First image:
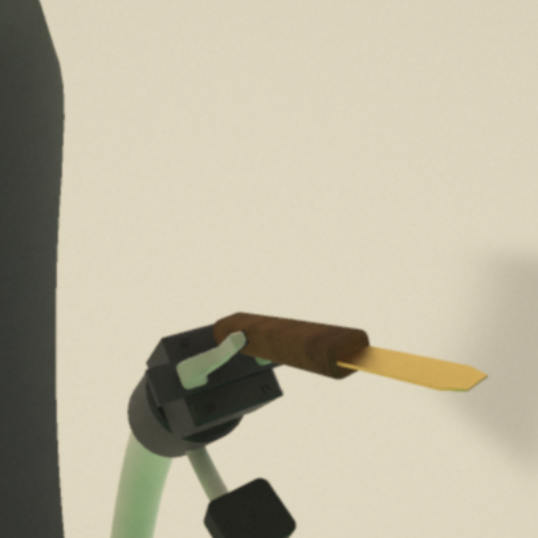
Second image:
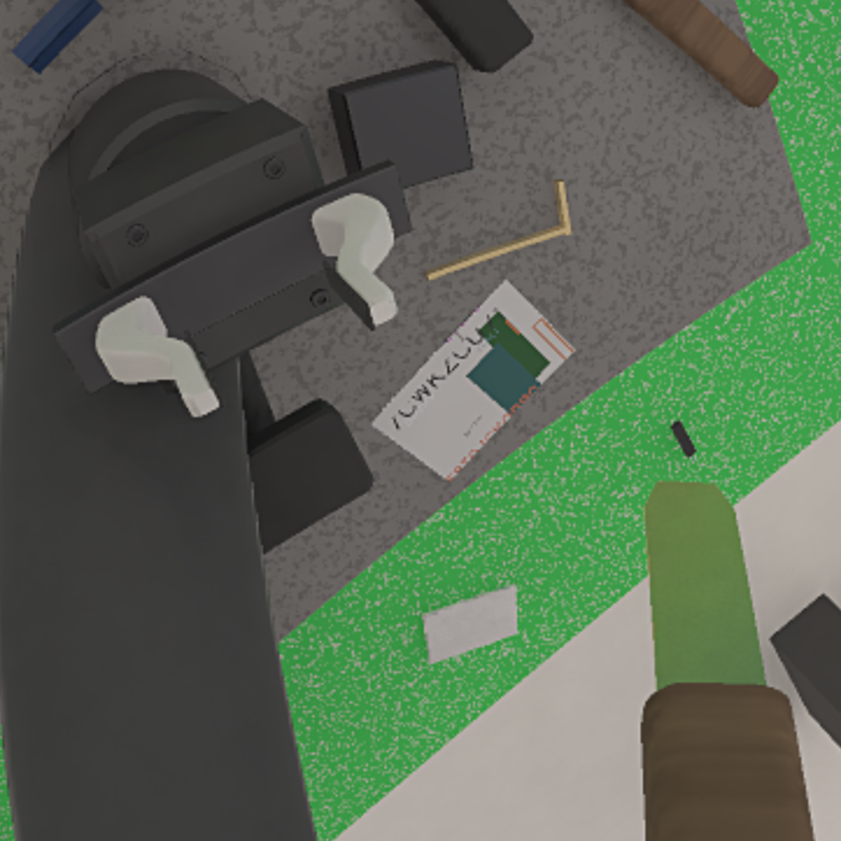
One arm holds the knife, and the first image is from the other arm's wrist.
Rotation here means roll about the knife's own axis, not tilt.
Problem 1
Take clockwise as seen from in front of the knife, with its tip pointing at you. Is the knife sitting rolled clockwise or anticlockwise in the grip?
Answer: Anticlockwise

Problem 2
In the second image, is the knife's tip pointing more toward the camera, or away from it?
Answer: Away

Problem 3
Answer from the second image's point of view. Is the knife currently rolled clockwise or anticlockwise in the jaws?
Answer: Clockwise

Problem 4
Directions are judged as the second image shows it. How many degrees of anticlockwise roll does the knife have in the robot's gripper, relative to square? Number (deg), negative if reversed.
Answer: -6
